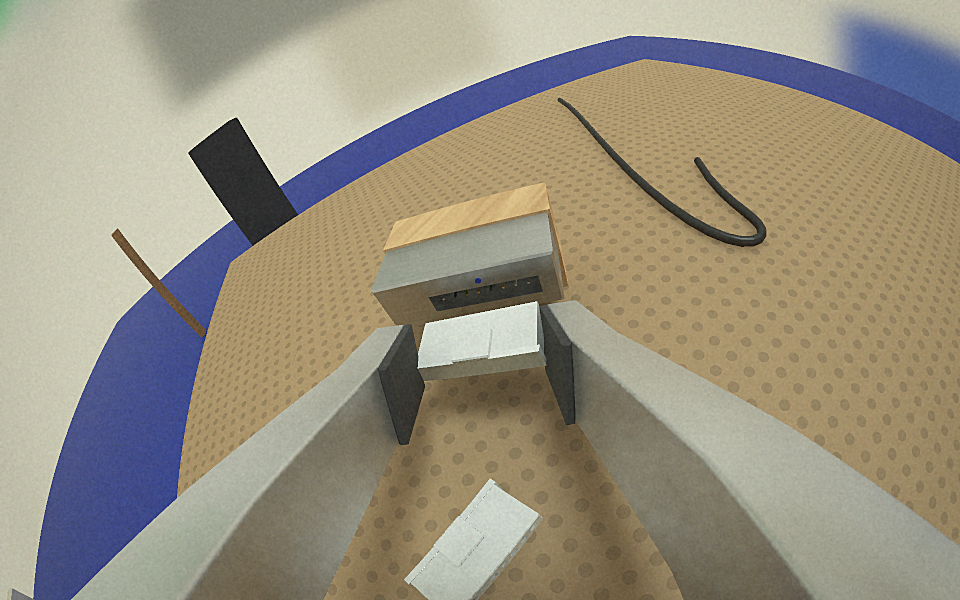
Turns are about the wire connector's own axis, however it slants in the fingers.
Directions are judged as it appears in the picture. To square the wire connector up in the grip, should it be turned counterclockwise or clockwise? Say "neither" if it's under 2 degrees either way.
Clockwise
